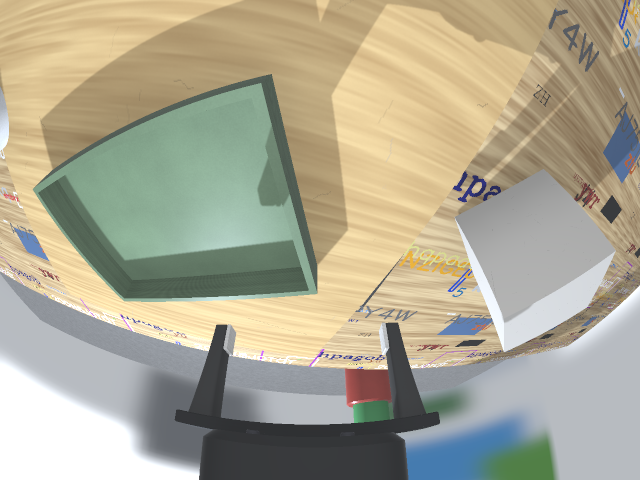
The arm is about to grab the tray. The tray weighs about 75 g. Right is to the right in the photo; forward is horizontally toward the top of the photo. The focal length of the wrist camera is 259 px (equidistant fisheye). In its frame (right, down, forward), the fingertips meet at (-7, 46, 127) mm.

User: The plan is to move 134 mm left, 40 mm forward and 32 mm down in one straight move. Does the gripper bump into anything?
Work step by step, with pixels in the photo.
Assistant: Path of the gripper's tip: (305, 329) to (96, 233)
Height above the table: 41 mm to 9 mm
After 105 mm, a finger hits the tray at (90, 263).
Answer: Yes.
